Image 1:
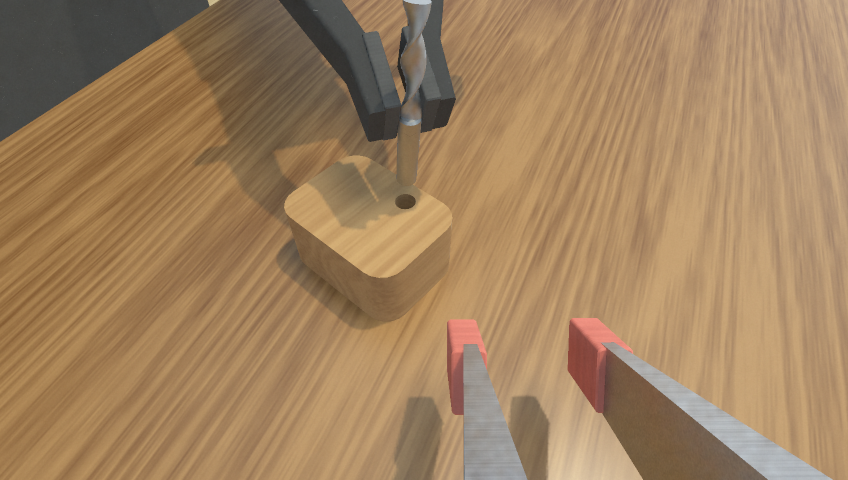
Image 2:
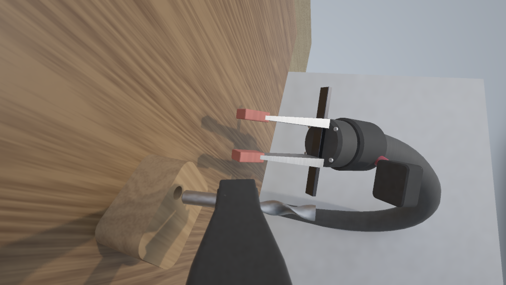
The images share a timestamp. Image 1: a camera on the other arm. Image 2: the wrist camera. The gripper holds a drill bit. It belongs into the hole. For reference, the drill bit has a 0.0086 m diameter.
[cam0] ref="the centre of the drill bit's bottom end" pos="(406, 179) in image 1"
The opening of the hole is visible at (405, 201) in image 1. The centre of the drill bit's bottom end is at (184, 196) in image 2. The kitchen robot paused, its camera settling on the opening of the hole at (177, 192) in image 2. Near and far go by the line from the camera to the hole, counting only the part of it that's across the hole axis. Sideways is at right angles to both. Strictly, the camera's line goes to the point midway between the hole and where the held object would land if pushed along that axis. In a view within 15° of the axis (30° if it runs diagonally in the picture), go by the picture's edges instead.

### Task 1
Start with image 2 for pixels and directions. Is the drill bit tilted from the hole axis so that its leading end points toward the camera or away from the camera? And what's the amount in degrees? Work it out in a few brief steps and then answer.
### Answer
If it were straight, the drill bit would be seen about 58° from end-on
It's seen about 63° from end-on
Its tail end leans 63 - 58 = 5° away from the camera, so its leading end points toward the camera
Answer: Toward, 5°

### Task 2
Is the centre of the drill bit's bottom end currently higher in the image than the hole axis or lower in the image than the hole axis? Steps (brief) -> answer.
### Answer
Leading end at (184, 196), hole at (177, 192)
Gap along the axis ≈ 8.5 mm
Pushed straight in, it lands at (173, 193)
Its miss has a component of 2.1 px down in the image
Scale that way ≈ 1.62 px/mm
Offset = 2.1 / 1.62 = 1.3 mm
Answer: Lower

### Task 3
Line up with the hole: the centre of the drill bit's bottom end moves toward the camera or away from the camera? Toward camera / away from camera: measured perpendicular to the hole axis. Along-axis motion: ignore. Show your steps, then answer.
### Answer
Image 2: leading end at (184, 196), hole at (177, 192)
Image 1: leading end at (406, 179), hole at (405, 201)
Let g be the gap along the axis, d the offset away from image 2's camera, and s the offset downward in image 2
s ≈ 1.3 mm
In image 2 it looks 4.5 mm out along the axis: 0.83 g + 0.55 d = 4.5
In image 1 it looks 9.3 mm out along the axis: 0.7 g - 0.65 d + 0.3 s = 9.3
Solving: g = 8.5 mm, d = -4.6 mm
Answer: Away

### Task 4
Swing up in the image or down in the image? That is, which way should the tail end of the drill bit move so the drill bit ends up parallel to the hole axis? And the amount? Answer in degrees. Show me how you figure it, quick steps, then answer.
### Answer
Leading end at (184, 196)
50 mm back along its center line: (263, 206)
If it were straight, that would be at (260, 215)
The difference has a component of 9.7 px up in the image
At about 1.84 px/mm, that's 9.7 / 1.84 = 5.3 mm
Its tail end leans asin(5.3 / 50) = 6° that way, so its leading end points down in the image
Answer: Down, 6°
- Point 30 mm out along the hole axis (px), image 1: (403, 146)
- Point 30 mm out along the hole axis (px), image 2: (218, 202)
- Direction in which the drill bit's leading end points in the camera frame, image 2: [-0.98, -0.06, 0.21]
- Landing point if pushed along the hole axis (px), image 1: (406, 193)

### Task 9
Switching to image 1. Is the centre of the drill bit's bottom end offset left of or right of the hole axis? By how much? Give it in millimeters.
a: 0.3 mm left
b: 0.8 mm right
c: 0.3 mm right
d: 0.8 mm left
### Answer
b
